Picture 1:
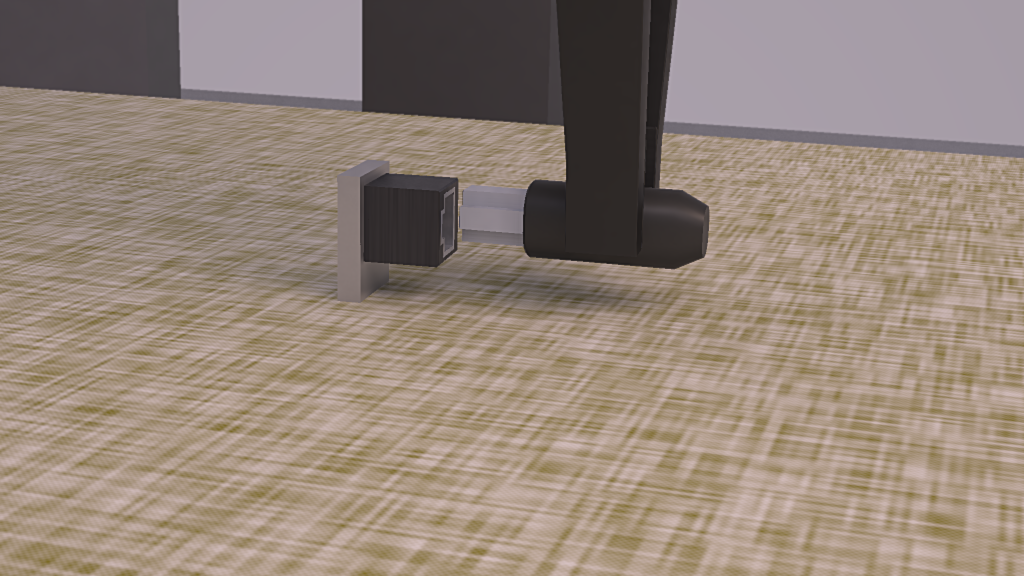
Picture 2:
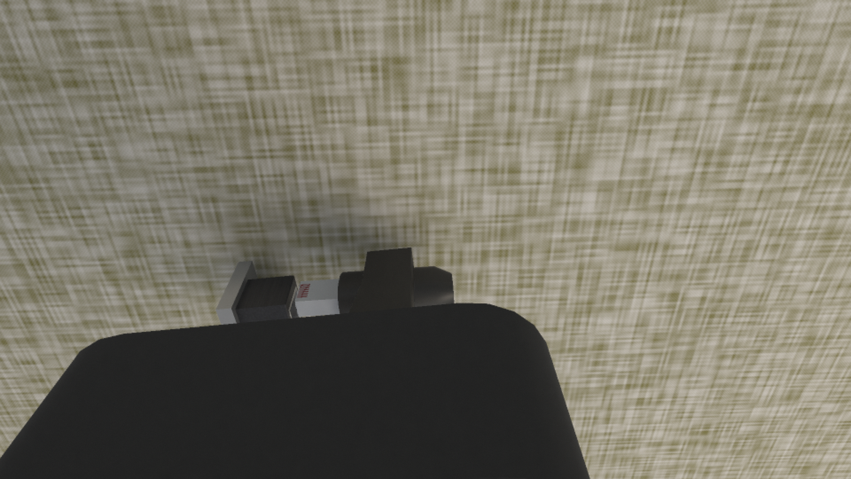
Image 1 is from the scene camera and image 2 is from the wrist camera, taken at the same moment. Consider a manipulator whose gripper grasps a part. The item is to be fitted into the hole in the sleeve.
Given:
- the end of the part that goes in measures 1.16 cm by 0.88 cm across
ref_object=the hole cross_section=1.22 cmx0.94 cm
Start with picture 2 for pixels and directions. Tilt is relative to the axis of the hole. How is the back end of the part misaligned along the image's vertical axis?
Tilted down

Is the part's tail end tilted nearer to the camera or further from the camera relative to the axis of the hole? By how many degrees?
Further, 1°

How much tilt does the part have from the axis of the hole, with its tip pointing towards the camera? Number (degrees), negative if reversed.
1

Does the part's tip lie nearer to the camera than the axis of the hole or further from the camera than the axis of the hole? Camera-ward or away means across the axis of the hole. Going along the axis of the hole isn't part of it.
Nearer

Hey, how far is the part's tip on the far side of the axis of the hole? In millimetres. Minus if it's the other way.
-3.9

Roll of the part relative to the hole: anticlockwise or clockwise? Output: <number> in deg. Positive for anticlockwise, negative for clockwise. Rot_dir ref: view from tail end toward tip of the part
0
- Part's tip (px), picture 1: (466, 212)
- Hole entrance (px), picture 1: (448, 221)
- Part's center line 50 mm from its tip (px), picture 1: (687, 230)
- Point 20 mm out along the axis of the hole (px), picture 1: (536, 228)
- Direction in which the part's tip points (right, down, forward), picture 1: [-0.97, -0.09, 0.25]
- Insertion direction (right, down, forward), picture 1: [-0.97, -0.08, 0.21]
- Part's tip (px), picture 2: (299, 298)
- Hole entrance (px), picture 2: (295, 307)
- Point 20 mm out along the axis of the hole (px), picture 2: (350, 302)
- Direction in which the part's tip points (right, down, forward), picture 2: [-1.00, 0.07, 0.01]
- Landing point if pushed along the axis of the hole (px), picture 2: (291, 299)
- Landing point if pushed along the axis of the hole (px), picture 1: (454, 212)

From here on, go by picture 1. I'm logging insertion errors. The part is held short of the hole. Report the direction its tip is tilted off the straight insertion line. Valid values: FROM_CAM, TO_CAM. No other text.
FROM_CAM

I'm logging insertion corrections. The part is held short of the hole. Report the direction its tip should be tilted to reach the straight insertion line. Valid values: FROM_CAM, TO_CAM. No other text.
TO_CAM
